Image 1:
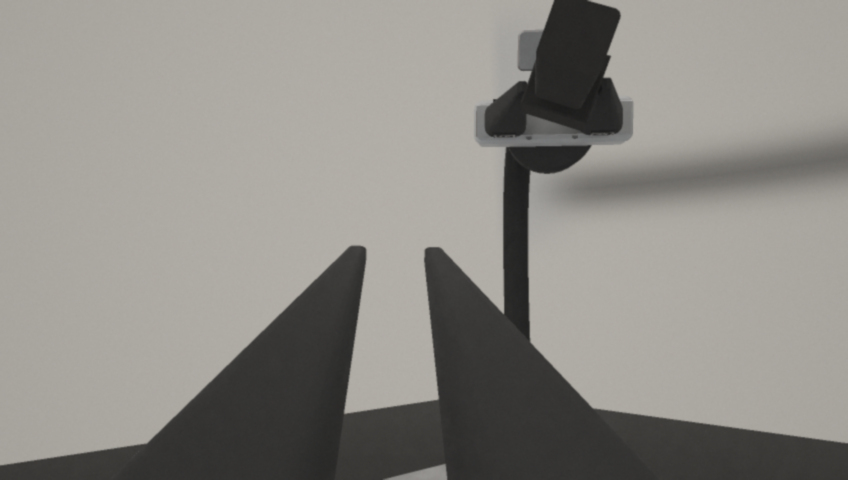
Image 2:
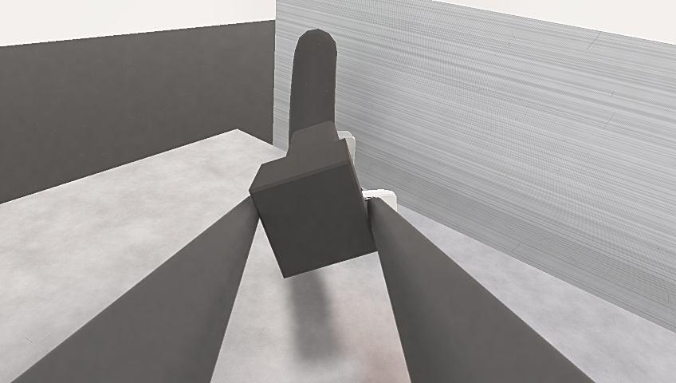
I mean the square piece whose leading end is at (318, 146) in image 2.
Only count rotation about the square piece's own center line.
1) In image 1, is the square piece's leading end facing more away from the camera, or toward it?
Toward
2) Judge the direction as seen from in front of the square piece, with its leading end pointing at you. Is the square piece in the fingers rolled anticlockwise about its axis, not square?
No
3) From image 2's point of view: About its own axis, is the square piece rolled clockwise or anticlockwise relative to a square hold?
Anticlockwise
